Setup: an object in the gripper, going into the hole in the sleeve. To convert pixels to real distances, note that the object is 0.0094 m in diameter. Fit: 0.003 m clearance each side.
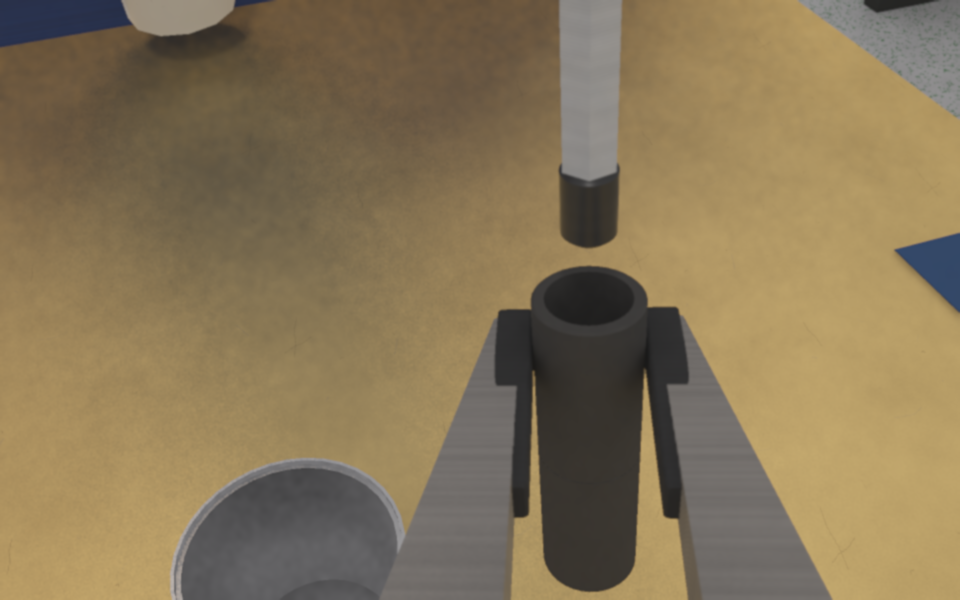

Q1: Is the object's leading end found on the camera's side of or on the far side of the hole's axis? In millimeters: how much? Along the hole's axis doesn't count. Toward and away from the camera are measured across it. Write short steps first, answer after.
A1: Leading end at (588, 234), hole at (588, 297)
Gap along the axis ≈ 12.9 mm
Pushed straight in, it lands at (588, 298)
Its miss has a component of 0.5 px towards the camera
Scale that way ≈ 3.51 px/mm
Offset = 0.5 / 3.51 = 0.1 mm
Answer: camera's side, 0.1 mm

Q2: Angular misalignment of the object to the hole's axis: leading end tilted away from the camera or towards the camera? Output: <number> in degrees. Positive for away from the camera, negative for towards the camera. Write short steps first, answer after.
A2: If it were straight, the object would be seen about 57° from end-on
It's seen about 53° from end-on
Its rear end leans 57 - 53 = 4° towards the camera, so its leading end points away from the camera
Answer: 4

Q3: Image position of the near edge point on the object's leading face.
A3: (588, 248)

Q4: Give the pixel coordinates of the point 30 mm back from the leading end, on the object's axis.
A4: (589, 63)

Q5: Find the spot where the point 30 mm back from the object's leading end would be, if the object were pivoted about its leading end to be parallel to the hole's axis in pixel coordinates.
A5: (588, 56)
